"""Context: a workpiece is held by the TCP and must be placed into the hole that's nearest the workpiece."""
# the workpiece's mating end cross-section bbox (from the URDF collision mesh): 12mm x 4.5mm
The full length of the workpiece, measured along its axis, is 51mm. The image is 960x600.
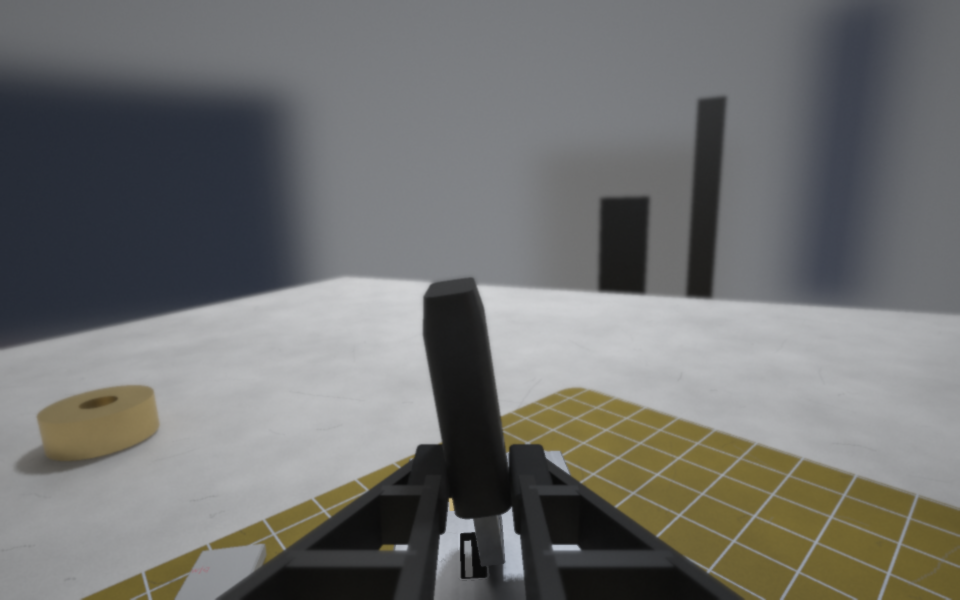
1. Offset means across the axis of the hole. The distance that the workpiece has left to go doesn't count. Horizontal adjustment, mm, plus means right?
-3.9 mm
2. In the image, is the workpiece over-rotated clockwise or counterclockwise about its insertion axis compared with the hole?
clockwise
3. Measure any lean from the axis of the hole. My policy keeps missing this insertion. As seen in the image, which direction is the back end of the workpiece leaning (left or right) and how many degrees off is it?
Left, 7 degrees
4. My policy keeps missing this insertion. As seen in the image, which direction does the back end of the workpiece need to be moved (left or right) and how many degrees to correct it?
Right, 7 degrees
